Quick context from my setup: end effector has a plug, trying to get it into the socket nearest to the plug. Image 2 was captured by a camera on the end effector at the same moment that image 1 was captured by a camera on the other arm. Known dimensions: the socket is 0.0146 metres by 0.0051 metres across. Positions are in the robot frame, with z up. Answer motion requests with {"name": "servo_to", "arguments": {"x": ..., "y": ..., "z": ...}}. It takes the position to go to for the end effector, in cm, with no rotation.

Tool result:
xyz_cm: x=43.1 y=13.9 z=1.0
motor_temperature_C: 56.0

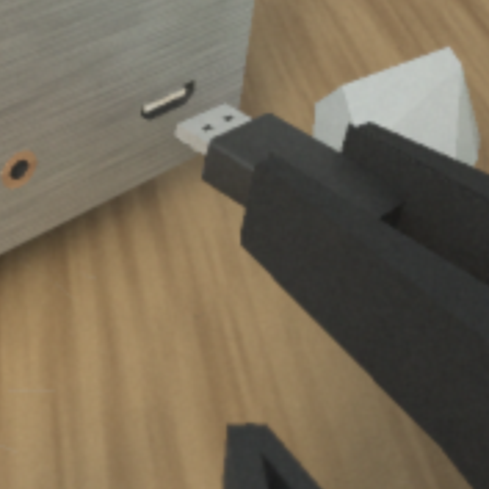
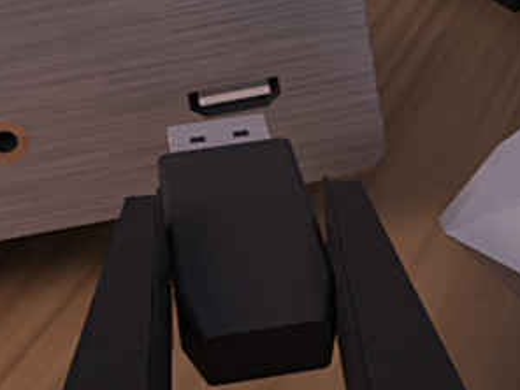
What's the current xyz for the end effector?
x=43.1 y=13.9 z=1.0
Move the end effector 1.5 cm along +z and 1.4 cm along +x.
{"name": "servo_to", "arguments": {"x": 44.5, "y": 13.9, "z": 2.5}}
